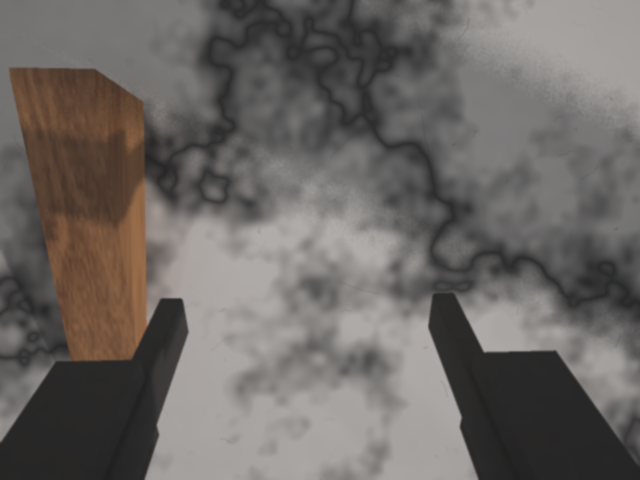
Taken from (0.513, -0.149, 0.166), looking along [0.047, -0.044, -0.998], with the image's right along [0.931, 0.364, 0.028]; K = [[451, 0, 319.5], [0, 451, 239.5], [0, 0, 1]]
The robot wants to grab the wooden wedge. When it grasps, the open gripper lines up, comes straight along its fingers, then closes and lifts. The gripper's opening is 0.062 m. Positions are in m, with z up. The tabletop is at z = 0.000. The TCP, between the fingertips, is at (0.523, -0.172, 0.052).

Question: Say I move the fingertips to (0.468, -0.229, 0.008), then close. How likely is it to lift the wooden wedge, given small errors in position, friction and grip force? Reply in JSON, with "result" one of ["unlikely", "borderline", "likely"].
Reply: {"result": "borderline"}

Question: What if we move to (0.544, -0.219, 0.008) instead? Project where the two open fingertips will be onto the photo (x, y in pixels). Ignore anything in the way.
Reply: (230, 428) and (403, 424)

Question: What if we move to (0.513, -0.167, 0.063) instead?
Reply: (140, 290) and (411, 285)

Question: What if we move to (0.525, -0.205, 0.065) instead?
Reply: (129, 464) and (400, 457)

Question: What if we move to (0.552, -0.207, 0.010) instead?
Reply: (263, 408) and (437, 403)

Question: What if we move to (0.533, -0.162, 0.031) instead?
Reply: (248, 277) and (454, 274)

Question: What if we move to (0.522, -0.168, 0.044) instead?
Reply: (198, 291) and (425, 286)

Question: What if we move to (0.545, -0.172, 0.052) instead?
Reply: (267, 345) and (507, 340)
